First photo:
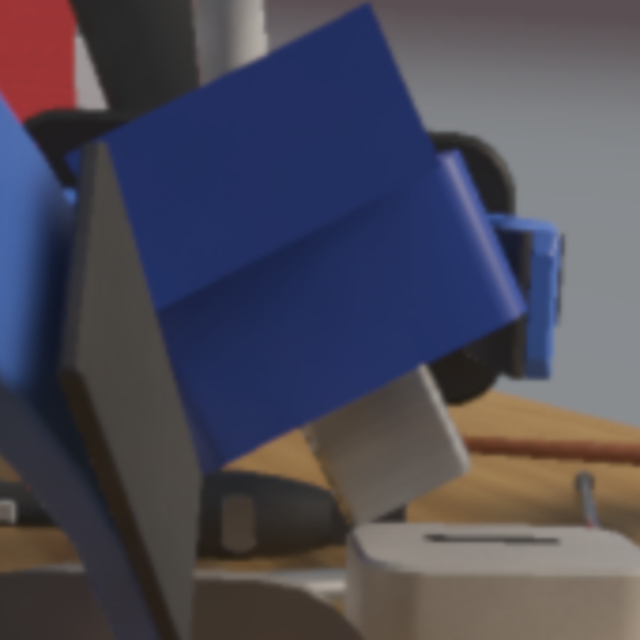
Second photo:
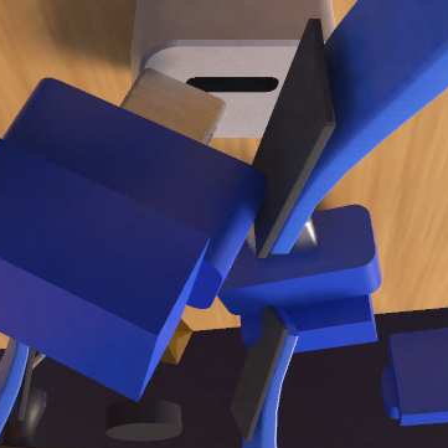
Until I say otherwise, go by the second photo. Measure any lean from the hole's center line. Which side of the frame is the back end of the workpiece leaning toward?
Left
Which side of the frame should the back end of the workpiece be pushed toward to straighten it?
Right
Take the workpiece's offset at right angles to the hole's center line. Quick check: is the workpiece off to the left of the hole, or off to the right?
It's off to the left.
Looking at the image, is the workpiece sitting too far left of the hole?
Yes
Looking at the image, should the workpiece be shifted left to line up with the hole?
No
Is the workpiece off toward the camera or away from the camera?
toward the camera
